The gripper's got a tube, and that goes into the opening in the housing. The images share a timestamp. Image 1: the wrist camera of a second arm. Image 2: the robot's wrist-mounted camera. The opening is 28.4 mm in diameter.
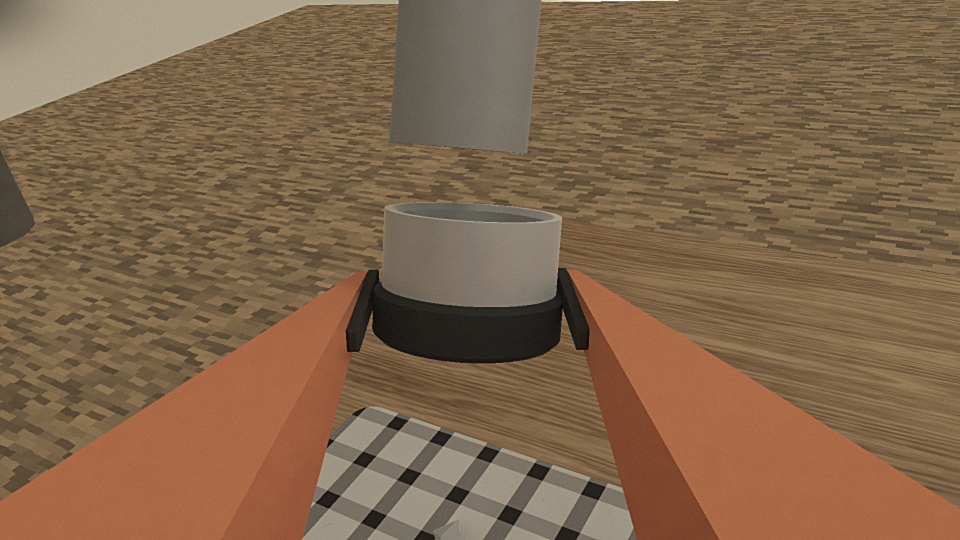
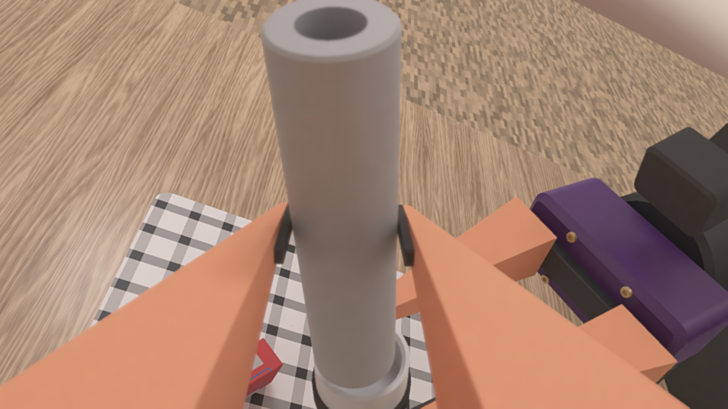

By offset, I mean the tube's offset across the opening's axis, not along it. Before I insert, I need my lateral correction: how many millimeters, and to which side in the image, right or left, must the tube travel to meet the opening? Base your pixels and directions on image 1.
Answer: 3.6 mm, right
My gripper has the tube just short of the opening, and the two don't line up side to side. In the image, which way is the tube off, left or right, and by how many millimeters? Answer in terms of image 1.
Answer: Left, 3.6 mm
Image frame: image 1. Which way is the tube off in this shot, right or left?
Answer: It's off to the left.
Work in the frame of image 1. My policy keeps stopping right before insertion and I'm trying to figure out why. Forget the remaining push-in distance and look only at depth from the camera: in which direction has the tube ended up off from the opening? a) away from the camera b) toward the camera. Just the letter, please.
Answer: a
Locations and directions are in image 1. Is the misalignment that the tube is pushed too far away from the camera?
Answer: Yes
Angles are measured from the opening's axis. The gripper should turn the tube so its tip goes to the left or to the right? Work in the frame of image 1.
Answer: So the tip goes to the right.
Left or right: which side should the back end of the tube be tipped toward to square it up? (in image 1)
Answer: Left
